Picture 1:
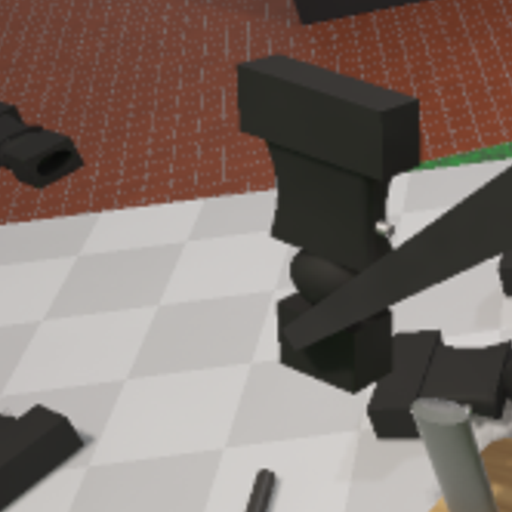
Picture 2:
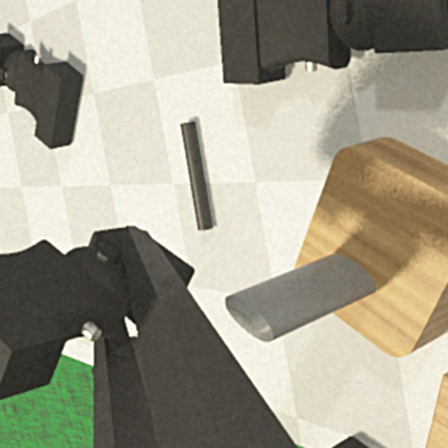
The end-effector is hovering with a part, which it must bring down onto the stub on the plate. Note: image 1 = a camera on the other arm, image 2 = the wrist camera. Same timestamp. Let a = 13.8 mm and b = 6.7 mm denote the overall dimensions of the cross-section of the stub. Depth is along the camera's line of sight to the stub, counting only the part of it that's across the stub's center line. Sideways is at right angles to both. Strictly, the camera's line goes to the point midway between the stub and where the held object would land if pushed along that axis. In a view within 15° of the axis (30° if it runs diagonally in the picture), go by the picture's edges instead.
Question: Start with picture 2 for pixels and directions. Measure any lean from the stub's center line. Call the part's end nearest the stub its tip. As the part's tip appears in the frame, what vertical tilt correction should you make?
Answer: Tip tilted up
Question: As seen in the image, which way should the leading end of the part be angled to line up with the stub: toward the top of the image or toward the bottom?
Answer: top
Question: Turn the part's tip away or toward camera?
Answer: toward
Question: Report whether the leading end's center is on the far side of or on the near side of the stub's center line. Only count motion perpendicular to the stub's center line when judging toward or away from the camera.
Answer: Far side
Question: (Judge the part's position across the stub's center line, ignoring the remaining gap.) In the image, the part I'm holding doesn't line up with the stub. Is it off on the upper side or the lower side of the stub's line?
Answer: upper
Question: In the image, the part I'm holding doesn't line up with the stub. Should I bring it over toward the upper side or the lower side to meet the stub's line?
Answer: lower
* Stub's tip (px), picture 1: (437, 405)
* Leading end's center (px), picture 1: (336, 367)
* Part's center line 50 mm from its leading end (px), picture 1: (329, 137)
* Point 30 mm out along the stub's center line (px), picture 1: (397, 286)
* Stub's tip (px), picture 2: (242, 320)
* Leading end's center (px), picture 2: (154, 267)
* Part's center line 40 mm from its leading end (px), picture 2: (31, 296)
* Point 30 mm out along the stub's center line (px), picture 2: (132, 368)
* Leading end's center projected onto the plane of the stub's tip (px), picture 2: (168, 262)
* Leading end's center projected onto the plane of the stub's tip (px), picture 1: (343, 384)
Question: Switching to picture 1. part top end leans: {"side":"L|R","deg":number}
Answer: {"side":"R","deg":16}
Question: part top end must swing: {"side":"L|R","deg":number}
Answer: {"side":"L","deg":16}
